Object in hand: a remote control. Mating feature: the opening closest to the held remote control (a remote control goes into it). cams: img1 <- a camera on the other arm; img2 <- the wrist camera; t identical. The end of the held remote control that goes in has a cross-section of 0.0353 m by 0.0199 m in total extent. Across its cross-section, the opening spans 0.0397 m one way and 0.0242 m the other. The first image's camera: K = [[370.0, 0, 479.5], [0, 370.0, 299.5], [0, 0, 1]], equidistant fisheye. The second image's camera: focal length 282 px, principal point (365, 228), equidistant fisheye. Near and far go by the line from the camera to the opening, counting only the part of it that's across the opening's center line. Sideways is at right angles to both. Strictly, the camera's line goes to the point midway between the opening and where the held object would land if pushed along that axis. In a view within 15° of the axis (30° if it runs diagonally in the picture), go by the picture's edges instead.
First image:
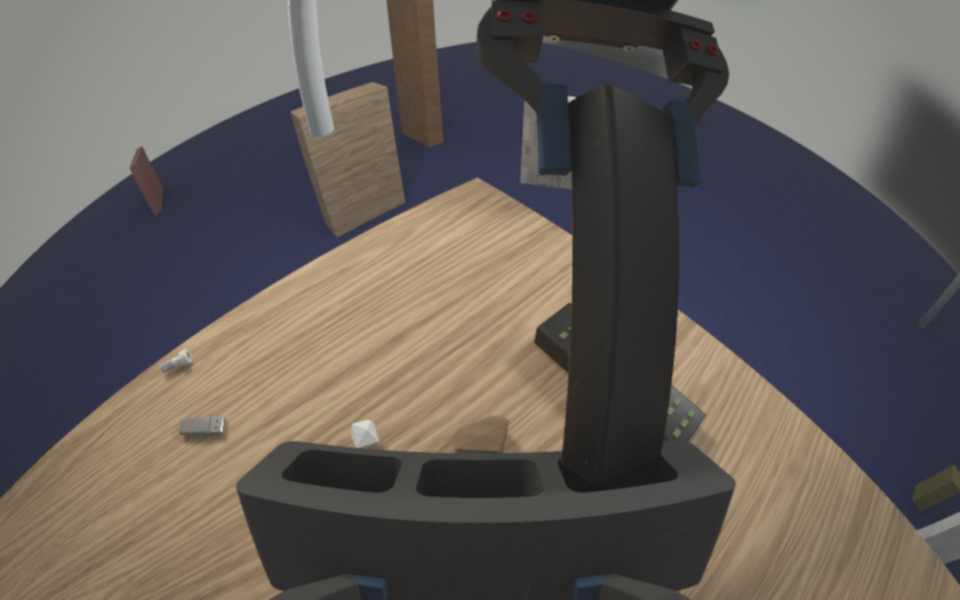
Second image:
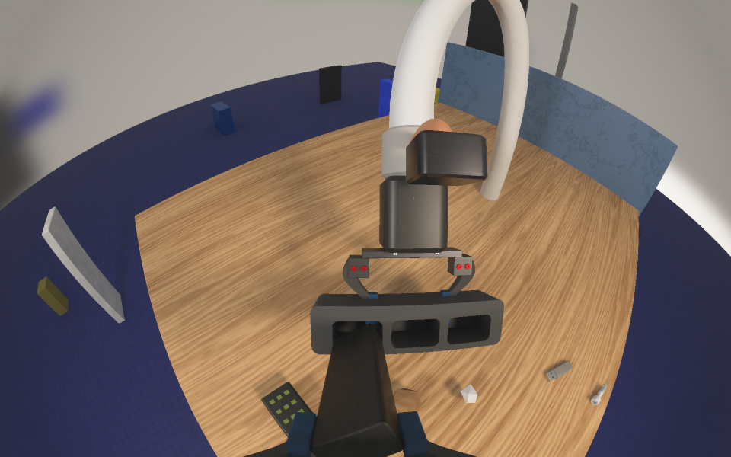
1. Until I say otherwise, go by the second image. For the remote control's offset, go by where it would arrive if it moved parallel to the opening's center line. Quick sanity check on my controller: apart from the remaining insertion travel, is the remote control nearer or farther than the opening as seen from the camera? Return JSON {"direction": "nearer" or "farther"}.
{"direction": "farther"}
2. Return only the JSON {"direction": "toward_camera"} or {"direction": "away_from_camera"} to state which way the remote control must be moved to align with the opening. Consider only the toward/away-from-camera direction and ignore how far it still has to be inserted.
{"direction": "toward_camera"}
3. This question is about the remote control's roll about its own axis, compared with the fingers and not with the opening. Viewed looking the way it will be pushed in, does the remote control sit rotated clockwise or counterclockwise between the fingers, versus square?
counterclockwise
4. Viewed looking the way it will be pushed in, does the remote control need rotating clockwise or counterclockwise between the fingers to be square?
clockwise
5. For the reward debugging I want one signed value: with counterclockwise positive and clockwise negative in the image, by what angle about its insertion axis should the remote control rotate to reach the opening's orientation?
-28°
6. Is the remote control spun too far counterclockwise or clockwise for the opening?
Counterclockwise
